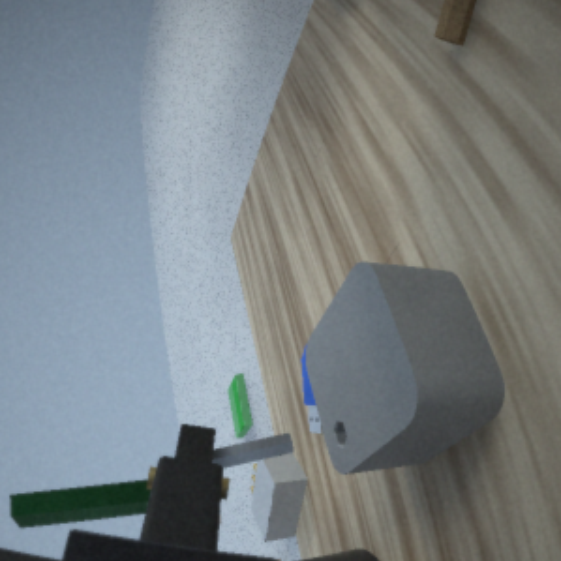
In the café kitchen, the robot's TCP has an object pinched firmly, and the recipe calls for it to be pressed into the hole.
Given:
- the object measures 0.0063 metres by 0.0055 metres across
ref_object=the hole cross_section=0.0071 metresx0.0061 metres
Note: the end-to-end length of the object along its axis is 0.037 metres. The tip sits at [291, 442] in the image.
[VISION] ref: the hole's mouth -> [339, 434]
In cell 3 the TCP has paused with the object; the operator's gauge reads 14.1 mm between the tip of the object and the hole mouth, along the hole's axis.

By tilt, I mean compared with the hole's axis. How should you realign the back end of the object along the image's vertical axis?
Tilt it up

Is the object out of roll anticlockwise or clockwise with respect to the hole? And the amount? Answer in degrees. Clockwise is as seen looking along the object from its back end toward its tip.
Can't tell exactly from this view: somewhere between 3 degrees anticlockwise and 41 degrees anticlockwise. A closer look or another angle would help.

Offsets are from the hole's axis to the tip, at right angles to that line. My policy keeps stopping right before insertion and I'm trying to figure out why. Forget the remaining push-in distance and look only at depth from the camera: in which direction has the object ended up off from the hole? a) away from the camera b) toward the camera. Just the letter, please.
a

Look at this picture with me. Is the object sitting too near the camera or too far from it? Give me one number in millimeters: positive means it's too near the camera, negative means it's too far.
-1.9 mm

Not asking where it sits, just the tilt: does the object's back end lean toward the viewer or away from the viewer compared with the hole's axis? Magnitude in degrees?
13 degrees away

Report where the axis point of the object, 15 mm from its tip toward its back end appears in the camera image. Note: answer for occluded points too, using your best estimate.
[237, 454]

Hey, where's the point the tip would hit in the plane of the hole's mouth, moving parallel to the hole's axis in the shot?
[337, 438]

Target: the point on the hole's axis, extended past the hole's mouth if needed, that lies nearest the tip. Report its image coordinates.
[293, 438]

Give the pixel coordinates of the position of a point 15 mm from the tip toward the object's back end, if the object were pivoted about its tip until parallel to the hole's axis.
[238, 448]
